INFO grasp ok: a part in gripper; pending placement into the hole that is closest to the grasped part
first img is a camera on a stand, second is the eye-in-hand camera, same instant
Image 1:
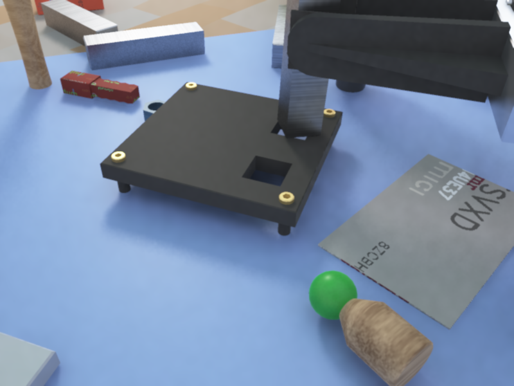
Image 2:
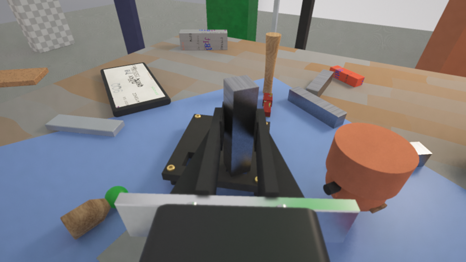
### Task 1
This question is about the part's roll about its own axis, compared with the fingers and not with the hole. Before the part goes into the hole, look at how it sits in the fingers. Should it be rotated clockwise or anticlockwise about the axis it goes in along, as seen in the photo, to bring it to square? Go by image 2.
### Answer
It should be rotated clockwise.

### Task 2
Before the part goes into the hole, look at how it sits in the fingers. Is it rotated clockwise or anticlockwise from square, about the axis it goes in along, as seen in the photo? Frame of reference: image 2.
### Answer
It's rotated anticlockwise from square.

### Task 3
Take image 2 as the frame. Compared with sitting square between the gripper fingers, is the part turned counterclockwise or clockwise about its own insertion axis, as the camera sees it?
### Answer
Counterclockwise

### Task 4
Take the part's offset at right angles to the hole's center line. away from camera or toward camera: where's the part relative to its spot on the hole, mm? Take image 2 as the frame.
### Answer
toward camera, 2.6 mm

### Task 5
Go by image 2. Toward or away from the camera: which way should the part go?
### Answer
Away from the camera

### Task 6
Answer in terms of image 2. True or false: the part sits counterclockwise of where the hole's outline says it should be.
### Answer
True.

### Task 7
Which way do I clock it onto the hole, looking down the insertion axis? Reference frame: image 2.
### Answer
Clockwise
